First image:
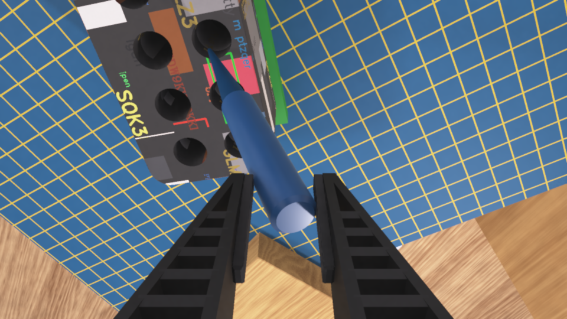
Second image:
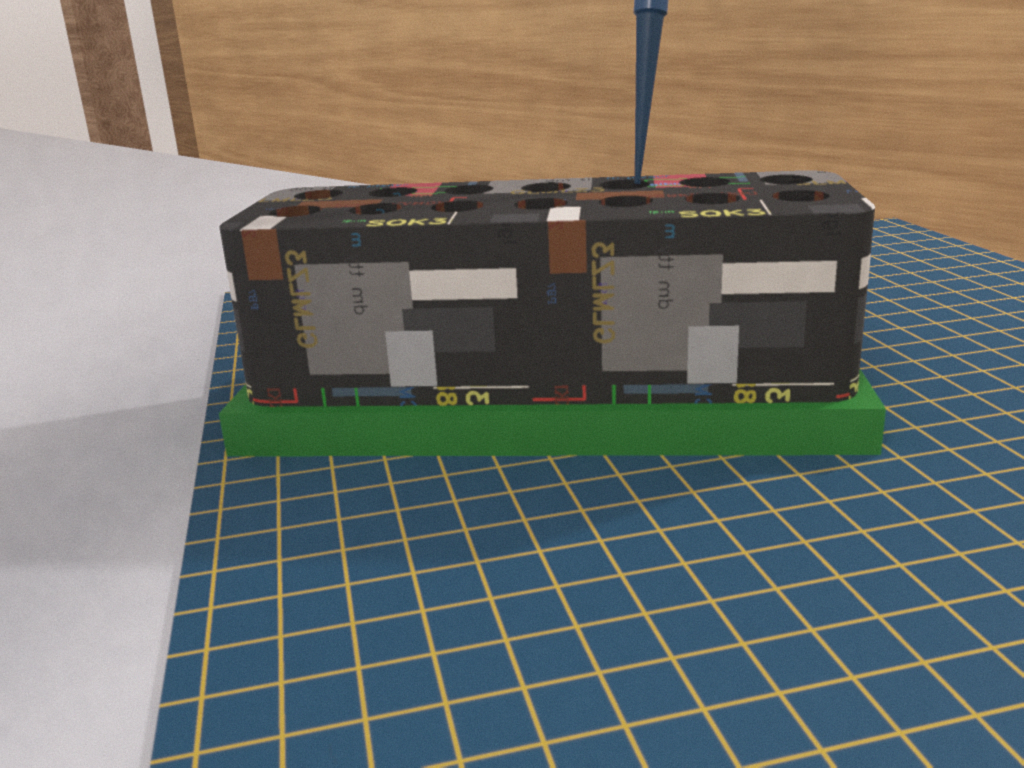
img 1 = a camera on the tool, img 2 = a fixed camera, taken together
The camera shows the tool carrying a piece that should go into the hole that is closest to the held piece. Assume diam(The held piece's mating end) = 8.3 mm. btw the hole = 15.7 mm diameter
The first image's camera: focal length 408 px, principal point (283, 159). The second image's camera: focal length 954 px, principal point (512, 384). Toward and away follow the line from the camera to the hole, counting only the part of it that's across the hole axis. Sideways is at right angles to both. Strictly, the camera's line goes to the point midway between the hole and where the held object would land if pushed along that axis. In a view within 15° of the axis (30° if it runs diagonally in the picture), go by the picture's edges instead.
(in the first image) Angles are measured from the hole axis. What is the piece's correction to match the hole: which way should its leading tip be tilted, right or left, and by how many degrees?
Right, 17 degrees

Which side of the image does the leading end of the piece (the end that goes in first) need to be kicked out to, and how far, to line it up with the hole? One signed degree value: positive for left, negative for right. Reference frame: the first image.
-17°

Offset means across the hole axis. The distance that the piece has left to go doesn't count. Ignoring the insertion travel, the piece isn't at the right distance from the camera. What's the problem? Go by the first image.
It's too far from the camera.

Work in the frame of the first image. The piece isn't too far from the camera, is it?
Yes, it is.

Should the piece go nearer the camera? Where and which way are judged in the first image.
Yes
